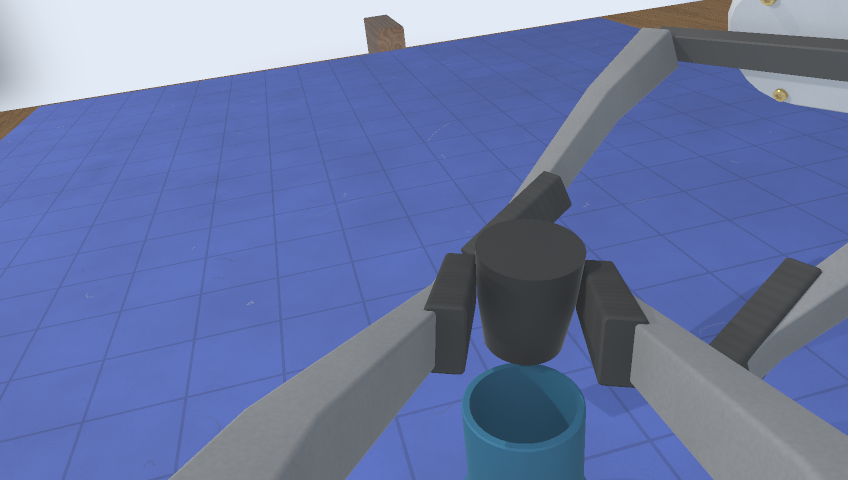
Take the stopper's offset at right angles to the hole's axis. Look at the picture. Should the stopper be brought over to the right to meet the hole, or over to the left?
left
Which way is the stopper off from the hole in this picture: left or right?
right
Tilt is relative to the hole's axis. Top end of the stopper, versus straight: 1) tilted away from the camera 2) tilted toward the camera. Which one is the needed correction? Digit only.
1
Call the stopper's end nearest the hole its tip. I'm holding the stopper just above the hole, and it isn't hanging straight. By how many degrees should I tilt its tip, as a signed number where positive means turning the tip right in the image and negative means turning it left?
5°
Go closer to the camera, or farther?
Closer.
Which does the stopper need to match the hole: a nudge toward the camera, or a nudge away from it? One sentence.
It needs a nudge toward the camera.
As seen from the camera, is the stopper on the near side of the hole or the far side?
far
